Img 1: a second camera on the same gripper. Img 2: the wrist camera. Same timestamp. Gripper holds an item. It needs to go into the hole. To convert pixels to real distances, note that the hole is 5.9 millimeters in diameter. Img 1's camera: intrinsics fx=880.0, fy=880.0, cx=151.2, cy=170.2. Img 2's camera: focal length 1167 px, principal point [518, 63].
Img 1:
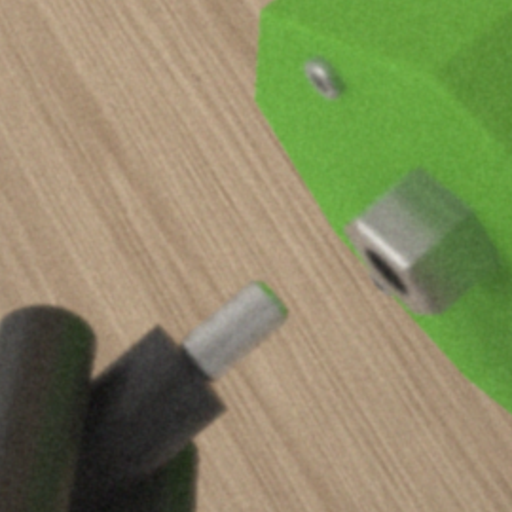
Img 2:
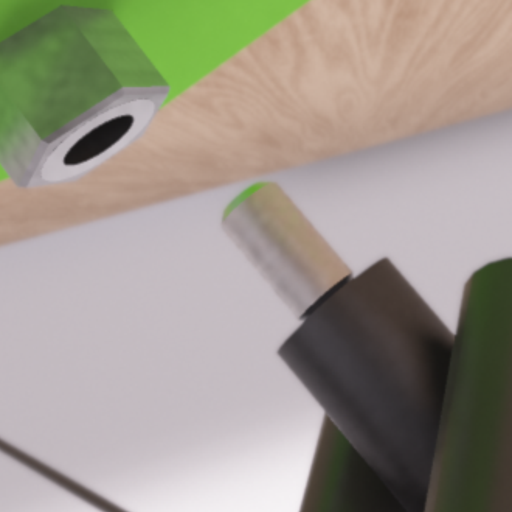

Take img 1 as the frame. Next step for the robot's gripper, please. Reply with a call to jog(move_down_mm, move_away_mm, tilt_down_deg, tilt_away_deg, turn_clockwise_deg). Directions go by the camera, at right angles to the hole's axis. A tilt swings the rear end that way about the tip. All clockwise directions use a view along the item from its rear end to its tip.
jog(5.1, -5.7, 0, -3, 0)

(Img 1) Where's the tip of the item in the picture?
[275, 295]

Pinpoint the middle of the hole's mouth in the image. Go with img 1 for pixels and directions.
[386, 271]

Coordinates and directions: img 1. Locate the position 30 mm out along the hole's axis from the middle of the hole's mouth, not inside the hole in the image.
[141, 480]

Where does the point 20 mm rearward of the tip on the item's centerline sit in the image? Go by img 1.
[123, 424]

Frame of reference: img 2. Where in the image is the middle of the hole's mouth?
[98, 139]

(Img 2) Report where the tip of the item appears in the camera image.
[242, 197]

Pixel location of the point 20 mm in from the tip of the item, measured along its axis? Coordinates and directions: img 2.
[409, 395]

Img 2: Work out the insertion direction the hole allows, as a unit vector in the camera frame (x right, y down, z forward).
[-0.63, -0.76, 0.16]

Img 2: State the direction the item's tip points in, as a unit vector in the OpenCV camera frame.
[-0.67, -0.73, 0.15]

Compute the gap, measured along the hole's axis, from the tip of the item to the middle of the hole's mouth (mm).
8.9 mm

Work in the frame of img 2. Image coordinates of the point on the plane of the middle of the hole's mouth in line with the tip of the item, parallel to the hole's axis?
[175, 110]

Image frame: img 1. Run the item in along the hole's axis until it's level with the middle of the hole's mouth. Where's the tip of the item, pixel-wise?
[342, 239]

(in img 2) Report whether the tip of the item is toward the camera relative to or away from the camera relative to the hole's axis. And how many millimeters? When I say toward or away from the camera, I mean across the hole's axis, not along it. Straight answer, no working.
Away, 4.9 mm

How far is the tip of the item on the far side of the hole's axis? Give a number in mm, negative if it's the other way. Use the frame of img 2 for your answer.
+4.9

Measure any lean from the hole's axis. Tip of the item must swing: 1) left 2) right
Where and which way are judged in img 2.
2
